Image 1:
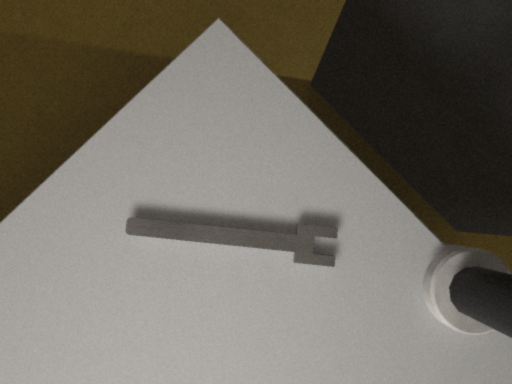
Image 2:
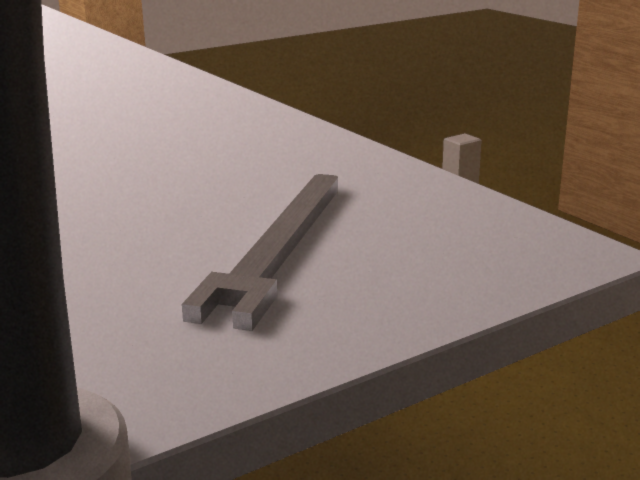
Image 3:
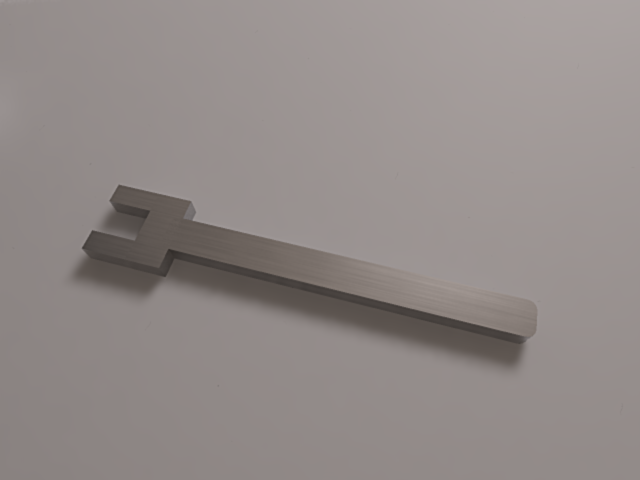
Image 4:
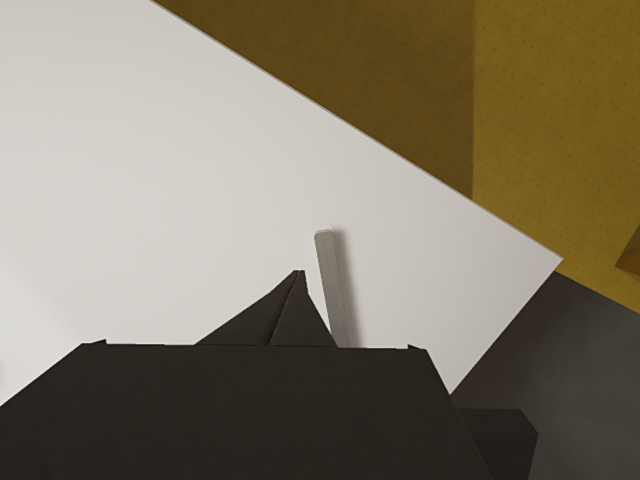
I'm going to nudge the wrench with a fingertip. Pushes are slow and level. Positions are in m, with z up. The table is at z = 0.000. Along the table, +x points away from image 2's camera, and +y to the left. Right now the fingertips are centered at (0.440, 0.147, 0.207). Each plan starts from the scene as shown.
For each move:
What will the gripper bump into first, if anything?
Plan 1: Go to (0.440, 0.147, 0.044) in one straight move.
Nothing
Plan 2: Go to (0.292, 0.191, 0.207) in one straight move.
Nothing
